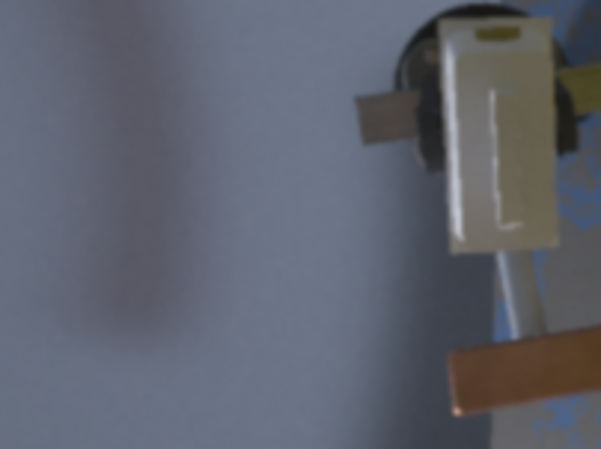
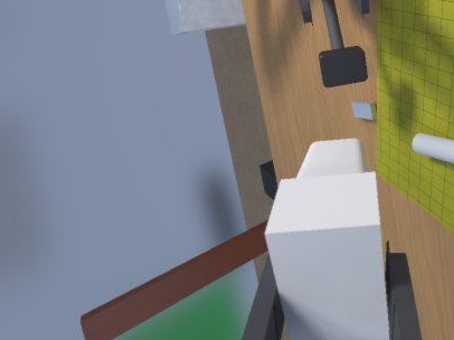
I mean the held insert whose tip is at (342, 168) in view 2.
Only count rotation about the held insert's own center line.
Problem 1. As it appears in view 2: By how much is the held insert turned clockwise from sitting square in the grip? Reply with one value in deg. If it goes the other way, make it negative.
-6

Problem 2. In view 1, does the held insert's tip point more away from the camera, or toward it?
Toward

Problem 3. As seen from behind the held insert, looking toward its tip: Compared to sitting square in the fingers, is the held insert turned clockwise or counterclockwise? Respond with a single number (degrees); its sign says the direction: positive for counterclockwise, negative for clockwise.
+6
